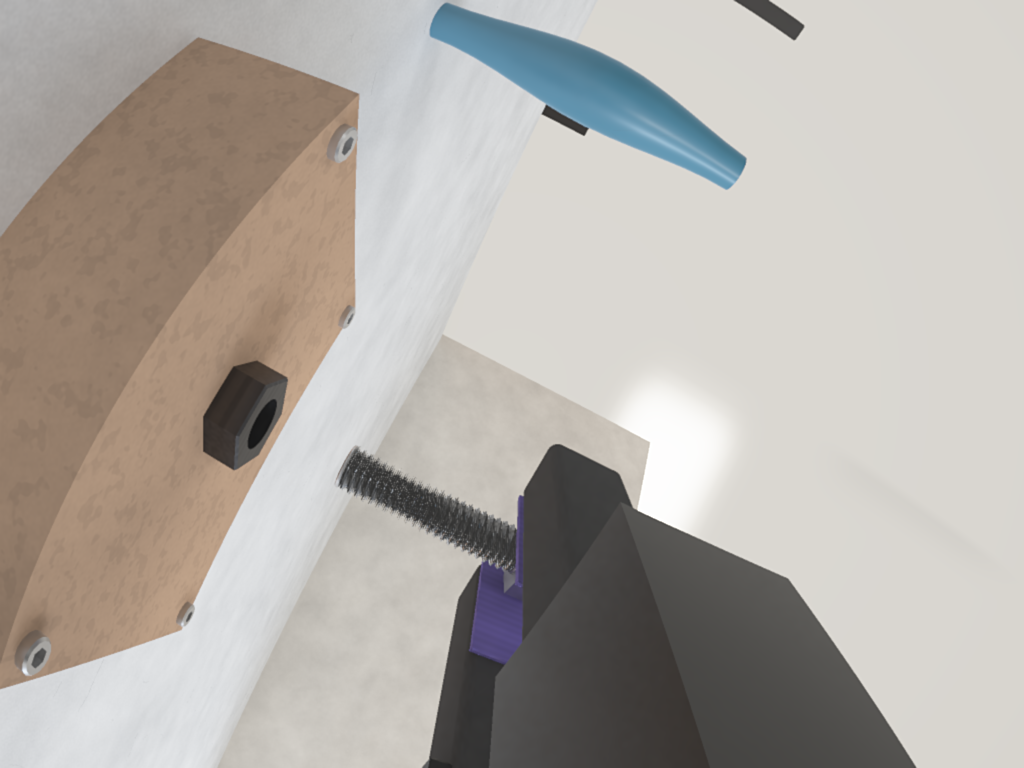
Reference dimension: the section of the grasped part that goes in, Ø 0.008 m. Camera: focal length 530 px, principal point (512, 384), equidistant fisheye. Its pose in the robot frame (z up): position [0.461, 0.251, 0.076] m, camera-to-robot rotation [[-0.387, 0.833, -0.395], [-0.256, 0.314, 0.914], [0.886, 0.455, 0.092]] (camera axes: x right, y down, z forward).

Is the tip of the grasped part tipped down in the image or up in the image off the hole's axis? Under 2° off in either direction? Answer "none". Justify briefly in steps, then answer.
Tip at (345, 465)
20 mm back along its center line: (455, 522)
If it were straight, that would be at (455, 521)
The difference has a component of 1.3 px down in the image
At about 6.1 px/mm, that's 1.3 / 6.1 = 0.2 mm
Its tail end leans asin(0.2 / 20) = 1° that way, so its tip points up in the image
=> none

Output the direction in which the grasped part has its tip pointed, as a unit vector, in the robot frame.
[-0.01, 0.00, -1.00]

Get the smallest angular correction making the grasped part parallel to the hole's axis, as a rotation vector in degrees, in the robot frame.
[0, -1, 0]

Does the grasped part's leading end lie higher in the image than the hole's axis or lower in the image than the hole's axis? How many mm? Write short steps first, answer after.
Tip at (345, 465), hole at (262, 424)
Gap along the axis ≈ 15.4 mm
Pushed straight in, it lands at (264, 421)
Its miss has a component of 3.8 px up in the image
Scale that way ≈ 6.04 px/mm
Offset = 3.8 / 6.04 = 0.6 mm
=> 0.6 mm higher

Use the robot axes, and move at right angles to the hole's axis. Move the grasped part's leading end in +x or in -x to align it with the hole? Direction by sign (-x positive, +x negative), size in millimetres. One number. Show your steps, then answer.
Move down in the image ≈ 0.6 mm, along [0.99, 0.12, 0.00]
Move away from the camera ≈ -0.5 mm, along [-0.12, 0.99, 0.00]
x: 0.6 × 0.99 + -0.5 × -0.12 = 0.7 mm
=> -0.7

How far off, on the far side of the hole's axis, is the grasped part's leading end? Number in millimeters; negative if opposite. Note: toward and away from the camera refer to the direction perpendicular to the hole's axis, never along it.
0.5
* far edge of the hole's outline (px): (269, 427)
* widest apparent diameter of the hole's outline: 56 px
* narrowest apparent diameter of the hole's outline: 16 px
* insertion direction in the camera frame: [-0.89, -0.46, -0.09]
